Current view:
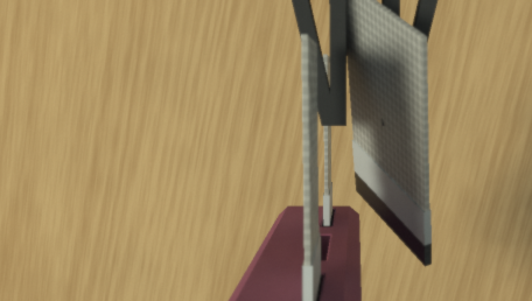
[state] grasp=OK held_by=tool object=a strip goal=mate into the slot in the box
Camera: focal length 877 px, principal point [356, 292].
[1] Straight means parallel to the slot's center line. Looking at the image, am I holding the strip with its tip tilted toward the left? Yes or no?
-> No

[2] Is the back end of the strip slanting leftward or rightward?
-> It slants leftward.

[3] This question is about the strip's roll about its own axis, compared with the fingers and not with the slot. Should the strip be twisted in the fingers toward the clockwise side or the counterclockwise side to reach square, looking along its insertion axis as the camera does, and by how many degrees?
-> the clockwise side, 26 degrees

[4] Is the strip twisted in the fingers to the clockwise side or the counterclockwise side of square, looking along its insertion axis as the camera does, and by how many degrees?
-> the counterclockwise side, 26 degrees

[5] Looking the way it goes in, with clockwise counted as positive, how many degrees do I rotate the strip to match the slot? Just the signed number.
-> +25

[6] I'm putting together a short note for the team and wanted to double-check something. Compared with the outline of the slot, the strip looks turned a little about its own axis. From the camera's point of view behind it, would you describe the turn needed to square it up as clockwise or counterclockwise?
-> Clockwise

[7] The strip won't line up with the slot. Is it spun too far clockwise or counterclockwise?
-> It's spun 25° too far counterclockwise.

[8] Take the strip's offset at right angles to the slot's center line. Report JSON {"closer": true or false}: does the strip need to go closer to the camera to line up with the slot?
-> {"closer": false}

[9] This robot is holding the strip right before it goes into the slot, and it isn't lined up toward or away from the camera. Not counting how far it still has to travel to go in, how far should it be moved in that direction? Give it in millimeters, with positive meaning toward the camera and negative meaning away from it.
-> -8 mm

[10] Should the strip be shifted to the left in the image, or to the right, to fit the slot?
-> It should be shifted to the left.

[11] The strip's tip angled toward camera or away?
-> away
